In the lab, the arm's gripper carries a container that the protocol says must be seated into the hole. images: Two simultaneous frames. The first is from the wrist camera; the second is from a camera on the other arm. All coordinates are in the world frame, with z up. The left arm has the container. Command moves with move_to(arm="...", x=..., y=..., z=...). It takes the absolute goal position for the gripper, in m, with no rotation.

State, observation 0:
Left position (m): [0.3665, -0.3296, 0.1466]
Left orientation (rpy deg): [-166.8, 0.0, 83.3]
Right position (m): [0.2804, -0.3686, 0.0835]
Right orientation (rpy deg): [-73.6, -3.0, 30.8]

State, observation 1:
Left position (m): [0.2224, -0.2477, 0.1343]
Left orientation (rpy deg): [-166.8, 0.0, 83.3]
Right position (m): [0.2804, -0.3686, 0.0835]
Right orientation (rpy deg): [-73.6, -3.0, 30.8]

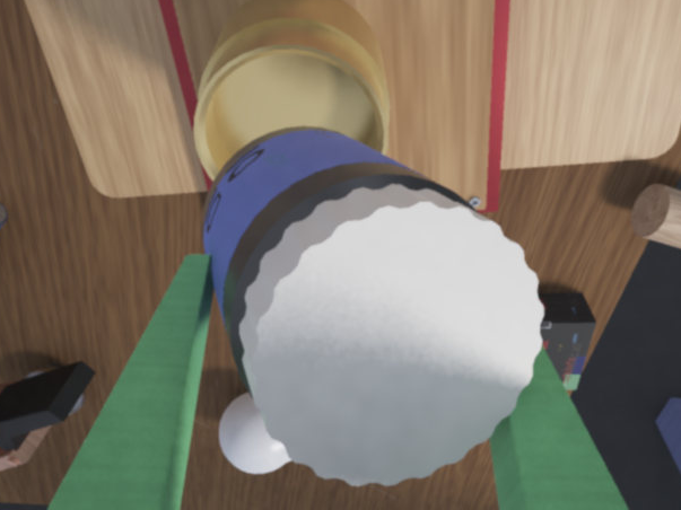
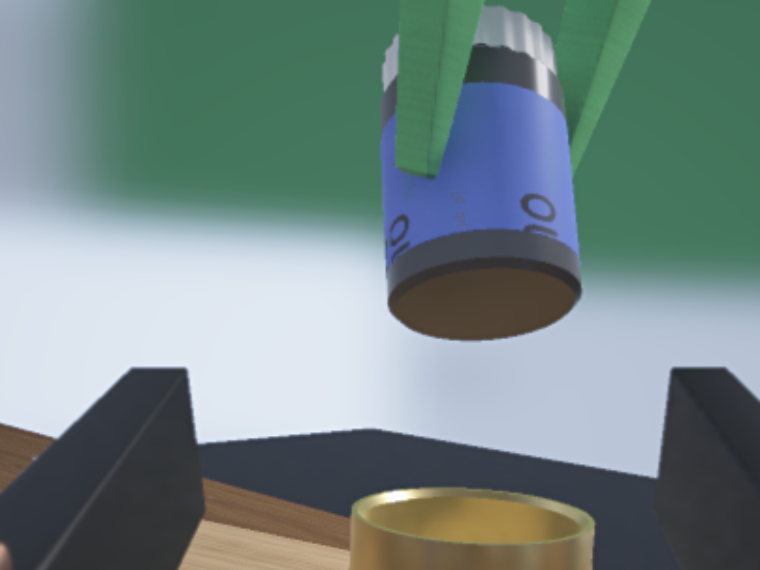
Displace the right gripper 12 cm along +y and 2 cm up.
move_to(arm="right", x=0.2804, y=-0.2486, z=0.1035)

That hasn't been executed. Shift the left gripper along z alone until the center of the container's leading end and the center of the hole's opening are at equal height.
move_to(arm="left", x=0.2224, y=-0.2477, z=0.0799)
